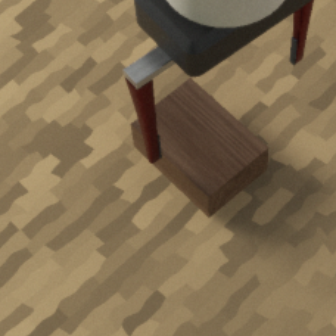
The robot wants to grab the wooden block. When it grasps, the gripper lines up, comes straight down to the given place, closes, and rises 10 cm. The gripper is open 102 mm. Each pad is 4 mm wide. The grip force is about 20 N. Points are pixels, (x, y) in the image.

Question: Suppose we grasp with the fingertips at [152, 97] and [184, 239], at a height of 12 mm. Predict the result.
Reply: It slips out as the fingers close.
